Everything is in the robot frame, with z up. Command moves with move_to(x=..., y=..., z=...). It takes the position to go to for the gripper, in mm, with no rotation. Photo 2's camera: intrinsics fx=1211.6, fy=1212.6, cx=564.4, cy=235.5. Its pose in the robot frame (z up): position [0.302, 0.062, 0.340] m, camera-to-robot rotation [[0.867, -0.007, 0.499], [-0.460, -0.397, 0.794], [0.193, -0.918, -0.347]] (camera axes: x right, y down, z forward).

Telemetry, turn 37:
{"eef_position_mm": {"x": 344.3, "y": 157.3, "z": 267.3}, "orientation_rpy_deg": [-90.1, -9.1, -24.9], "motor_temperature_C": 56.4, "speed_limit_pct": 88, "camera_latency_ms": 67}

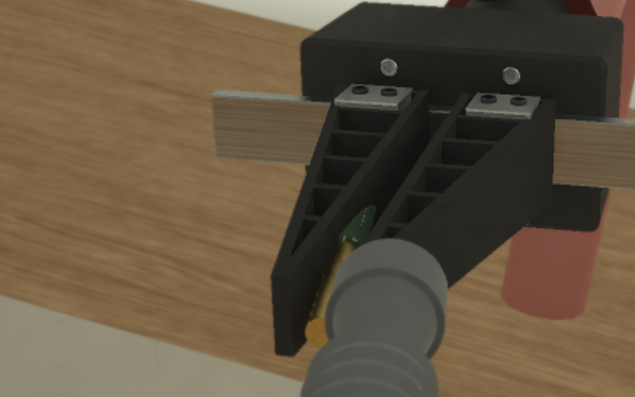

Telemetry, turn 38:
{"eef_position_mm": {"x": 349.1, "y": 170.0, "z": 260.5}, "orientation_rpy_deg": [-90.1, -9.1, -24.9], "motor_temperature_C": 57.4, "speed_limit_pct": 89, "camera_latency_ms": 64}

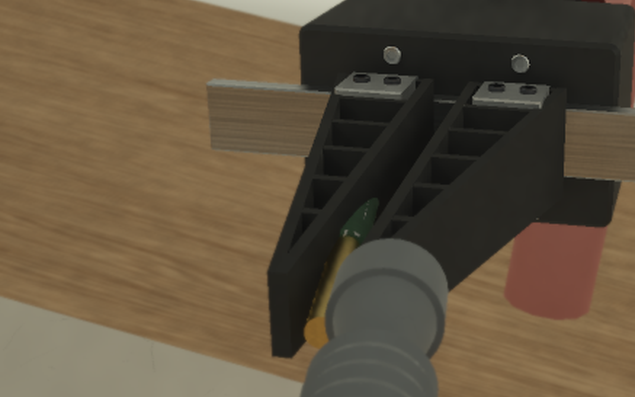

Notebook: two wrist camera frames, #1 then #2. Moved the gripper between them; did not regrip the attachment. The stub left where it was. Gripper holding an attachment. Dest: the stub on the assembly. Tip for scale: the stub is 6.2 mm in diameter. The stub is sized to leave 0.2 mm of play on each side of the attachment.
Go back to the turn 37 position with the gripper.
move_to(x=344.3, y=157.3, z=267.3)
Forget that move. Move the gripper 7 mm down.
move_to(x=349.1, y=170.0, z=253.5)
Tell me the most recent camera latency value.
64 ms
